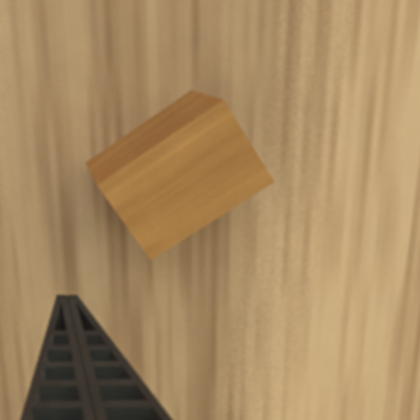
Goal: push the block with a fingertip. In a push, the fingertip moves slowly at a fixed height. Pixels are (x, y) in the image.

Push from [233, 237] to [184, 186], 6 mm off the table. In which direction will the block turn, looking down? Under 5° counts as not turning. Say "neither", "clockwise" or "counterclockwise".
neither
